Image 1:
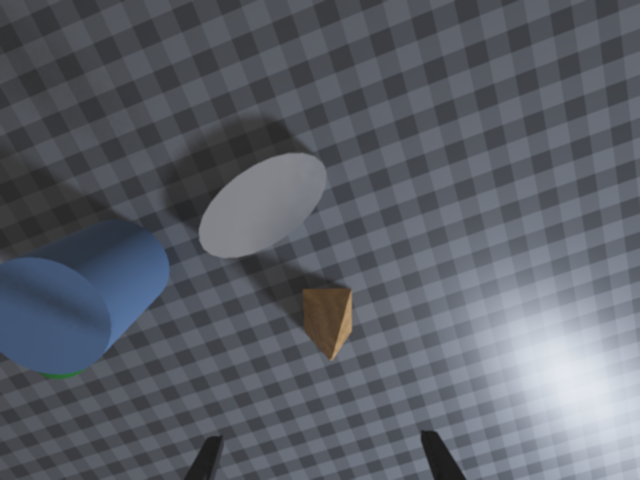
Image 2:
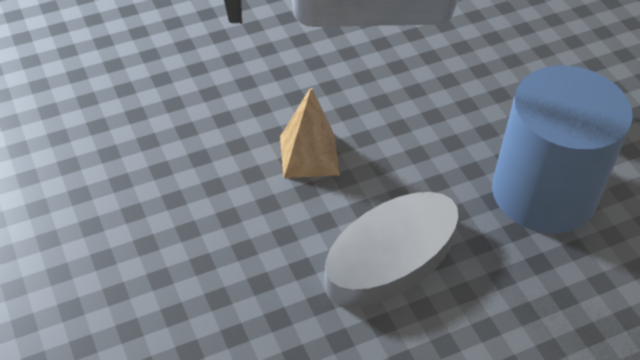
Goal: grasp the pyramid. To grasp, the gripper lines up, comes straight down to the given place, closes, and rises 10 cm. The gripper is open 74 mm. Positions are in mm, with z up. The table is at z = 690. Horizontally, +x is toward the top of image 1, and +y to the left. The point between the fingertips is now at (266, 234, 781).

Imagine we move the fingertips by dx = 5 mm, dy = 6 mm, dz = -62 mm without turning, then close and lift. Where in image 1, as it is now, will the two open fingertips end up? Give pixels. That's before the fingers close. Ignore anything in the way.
(239, 337) and (377, 333)

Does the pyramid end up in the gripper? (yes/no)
yes
